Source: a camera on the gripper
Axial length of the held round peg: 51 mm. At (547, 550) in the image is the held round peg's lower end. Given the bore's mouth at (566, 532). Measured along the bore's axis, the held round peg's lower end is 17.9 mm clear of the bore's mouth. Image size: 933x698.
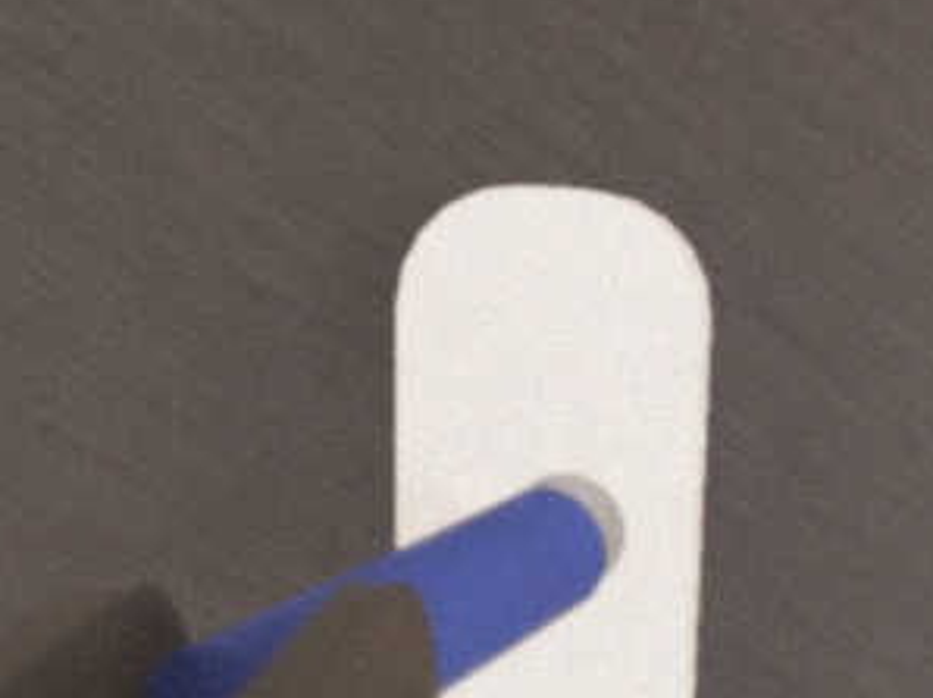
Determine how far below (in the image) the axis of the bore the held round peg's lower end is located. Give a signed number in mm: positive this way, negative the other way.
-1.3
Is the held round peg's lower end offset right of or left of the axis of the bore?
right
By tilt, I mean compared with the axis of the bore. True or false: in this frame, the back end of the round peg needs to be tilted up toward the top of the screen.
True
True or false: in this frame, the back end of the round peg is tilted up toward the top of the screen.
False
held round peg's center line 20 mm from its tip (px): (443, 608)
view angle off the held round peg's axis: 30 degrees
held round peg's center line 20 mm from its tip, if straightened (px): (510, 592)
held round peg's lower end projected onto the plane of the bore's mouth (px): (574, 520)
